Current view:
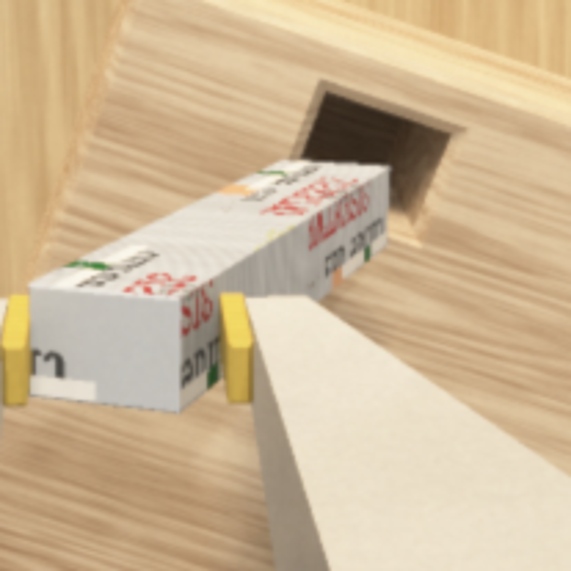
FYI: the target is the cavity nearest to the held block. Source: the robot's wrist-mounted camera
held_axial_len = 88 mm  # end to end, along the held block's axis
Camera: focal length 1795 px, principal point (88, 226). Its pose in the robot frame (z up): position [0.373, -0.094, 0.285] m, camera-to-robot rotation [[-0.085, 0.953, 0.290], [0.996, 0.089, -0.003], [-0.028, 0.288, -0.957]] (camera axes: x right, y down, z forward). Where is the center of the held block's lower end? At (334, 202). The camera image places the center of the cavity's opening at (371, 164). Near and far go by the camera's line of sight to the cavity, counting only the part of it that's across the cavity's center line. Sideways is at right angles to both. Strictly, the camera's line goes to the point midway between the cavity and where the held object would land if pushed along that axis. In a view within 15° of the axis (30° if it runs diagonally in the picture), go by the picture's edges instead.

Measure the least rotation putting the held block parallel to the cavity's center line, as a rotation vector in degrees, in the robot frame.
[-20, 5, 0]
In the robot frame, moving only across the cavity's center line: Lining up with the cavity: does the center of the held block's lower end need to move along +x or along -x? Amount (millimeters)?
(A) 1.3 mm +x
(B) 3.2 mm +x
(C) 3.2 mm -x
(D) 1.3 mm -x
C
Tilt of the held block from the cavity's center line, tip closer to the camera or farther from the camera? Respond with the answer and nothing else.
farther
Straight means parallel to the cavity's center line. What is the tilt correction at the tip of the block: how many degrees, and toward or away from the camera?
14° toward the camera
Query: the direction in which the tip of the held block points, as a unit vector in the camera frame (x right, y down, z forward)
[0.37, -0.16, 0.92]
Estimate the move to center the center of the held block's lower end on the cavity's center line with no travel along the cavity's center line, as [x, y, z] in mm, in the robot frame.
[-3.2, 5.9, 0.0]
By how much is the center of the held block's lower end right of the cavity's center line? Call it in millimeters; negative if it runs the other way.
-6.7
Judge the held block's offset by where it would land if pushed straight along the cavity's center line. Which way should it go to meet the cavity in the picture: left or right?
Right
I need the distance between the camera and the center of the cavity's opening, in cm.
25.6 cm
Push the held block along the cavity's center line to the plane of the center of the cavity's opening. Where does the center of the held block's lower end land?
(327, 182)
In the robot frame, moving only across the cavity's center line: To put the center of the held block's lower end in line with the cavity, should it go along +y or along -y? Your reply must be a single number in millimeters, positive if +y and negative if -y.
5.9
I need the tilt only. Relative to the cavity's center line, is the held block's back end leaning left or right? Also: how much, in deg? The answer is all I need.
left, 15 degrees
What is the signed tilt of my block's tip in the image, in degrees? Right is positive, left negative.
15°
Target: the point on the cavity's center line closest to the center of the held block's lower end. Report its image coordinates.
(380, 183)
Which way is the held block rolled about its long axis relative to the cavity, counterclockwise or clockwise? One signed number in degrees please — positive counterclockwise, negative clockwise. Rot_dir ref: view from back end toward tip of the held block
20
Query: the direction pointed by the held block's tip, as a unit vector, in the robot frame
[0.08, 0.35, -0.93]
